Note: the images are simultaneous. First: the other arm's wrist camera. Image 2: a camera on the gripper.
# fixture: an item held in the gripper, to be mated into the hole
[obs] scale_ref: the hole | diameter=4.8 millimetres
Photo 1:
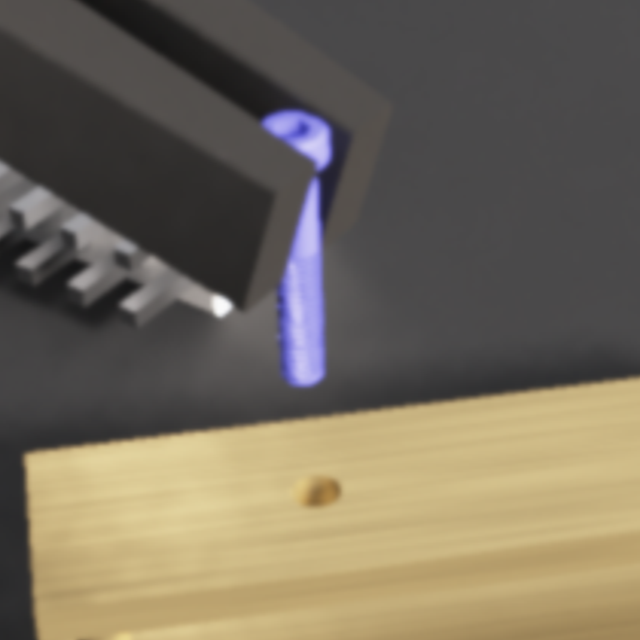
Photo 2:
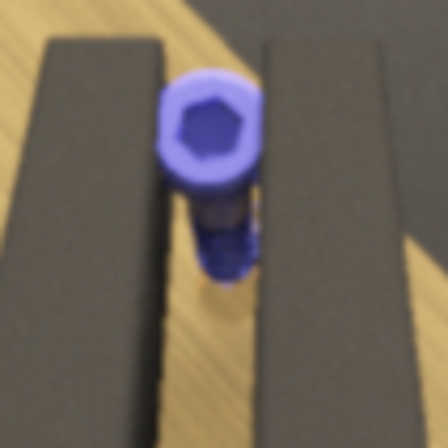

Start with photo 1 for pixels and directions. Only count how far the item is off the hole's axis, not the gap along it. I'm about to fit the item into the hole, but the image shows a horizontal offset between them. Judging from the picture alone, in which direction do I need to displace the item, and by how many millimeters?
Right, 0.7 mm.
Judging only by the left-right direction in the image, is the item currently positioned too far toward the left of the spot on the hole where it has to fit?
Yes
